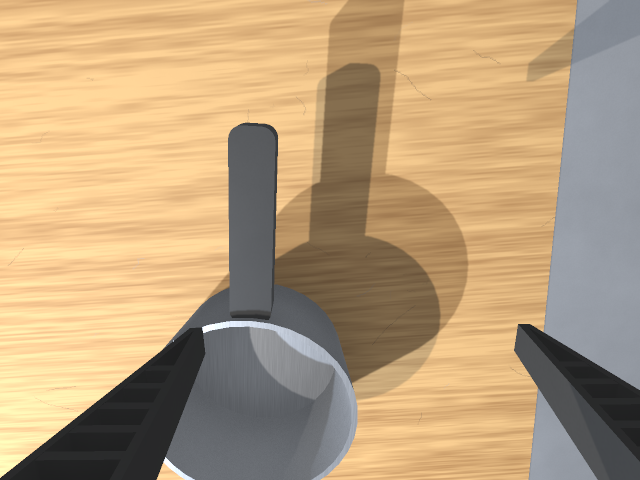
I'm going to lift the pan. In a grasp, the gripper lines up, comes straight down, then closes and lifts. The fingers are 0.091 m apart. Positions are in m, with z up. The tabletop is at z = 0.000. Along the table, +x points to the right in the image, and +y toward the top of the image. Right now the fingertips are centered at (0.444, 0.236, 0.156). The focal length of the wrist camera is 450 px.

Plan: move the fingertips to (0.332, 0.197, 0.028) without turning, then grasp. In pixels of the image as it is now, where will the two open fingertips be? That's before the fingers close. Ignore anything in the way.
(74, 278) and (227, 276)

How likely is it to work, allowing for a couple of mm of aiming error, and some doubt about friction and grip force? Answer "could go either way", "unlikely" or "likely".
unlikely

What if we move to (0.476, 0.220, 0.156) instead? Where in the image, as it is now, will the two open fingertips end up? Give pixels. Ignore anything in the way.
(313, 386) and (614, 384)

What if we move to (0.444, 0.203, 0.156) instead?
(213, 431) and (500, 429)

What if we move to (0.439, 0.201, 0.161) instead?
(196, 448) and (492, 446)

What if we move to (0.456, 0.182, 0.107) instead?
(271, 386) and (480, 384)

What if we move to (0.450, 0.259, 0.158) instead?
(219, 272) and (556, 268)

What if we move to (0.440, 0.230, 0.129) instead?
(214, 313) and (471, 310)

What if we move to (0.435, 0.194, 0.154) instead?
(189, 450) and (466, 448)
